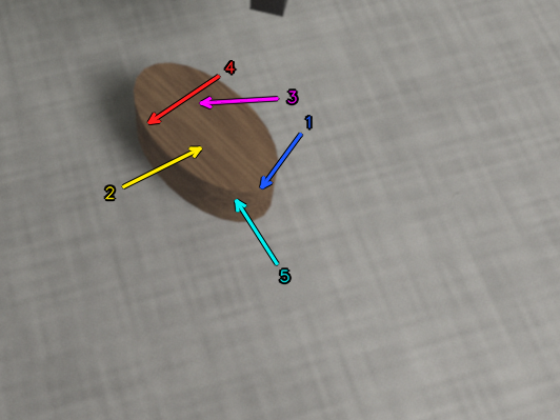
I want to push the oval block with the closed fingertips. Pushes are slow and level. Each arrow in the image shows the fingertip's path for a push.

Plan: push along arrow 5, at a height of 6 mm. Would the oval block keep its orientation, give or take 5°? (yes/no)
yes
